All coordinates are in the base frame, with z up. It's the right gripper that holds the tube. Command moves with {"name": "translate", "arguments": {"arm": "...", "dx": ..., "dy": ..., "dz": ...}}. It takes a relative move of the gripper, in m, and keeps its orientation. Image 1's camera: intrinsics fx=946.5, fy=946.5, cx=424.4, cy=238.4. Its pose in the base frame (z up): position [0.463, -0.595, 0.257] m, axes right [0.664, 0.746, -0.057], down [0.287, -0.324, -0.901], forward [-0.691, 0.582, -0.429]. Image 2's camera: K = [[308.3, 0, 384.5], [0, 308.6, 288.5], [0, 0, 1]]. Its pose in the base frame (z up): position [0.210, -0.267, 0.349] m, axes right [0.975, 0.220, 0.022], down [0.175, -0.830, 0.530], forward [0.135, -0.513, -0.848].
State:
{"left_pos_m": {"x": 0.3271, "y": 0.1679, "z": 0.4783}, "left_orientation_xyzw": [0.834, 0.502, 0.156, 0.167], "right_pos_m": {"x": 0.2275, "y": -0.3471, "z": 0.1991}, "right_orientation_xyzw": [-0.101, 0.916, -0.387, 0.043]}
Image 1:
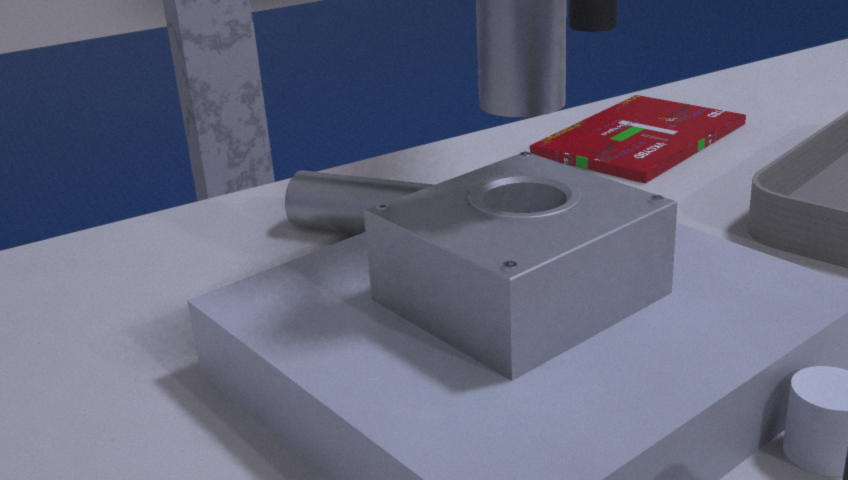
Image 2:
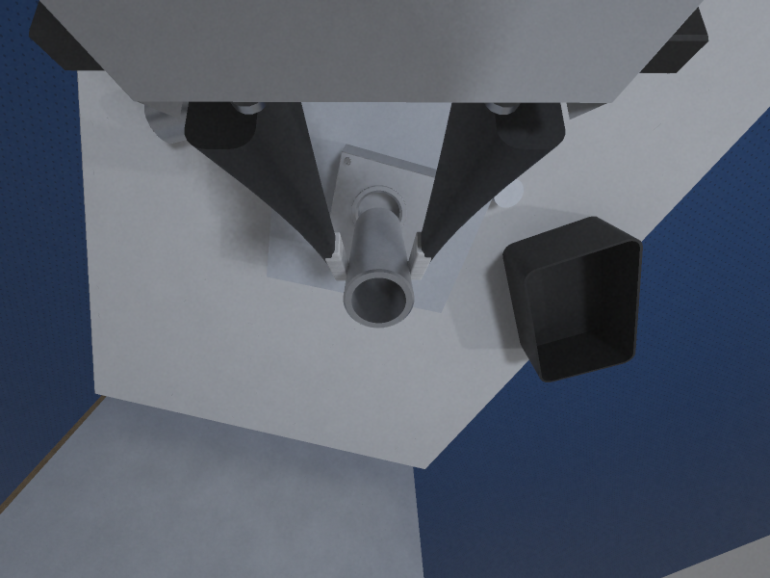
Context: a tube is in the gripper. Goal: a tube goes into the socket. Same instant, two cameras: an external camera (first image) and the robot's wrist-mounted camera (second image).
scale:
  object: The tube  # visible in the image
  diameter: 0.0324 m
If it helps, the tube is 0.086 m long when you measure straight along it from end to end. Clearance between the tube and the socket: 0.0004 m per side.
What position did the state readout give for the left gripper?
{"x": 0.3271, "y": 0.1679, "z": 0.4783}
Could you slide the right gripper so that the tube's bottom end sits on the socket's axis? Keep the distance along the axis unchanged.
{"name": "translate", "arguments": {"arm": "right", "dx": 0.0009, "dy": -0.0005, "dz": 0.0000}}
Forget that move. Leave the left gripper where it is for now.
{"name": "translate", "arguments": {"arm": "left", "dx": 0.0000, "dy": 0.0000, "dz": 0.0000}}
